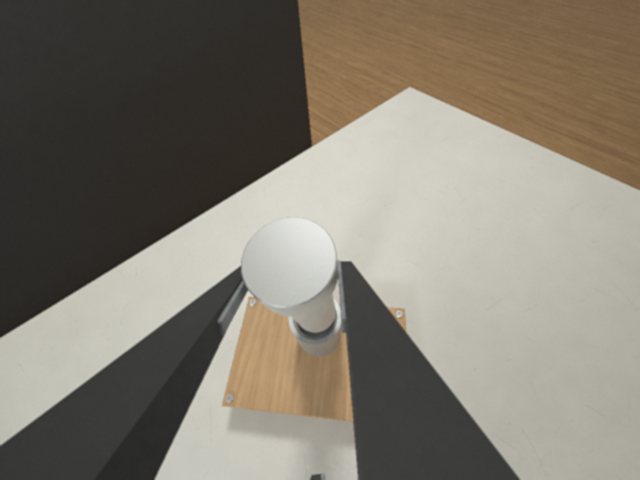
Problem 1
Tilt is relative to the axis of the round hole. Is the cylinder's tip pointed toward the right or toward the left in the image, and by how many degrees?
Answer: Toward the right, 3°
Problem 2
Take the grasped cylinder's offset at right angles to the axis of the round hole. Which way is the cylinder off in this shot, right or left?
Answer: It's off to the right.
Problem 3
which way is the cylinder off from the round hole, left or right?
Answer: right
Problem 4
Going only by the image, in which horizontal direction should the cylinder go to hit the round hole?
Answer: Leftward
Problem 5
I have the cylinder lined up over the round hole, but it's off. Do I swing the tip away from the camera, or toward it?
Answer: Toward the camera.
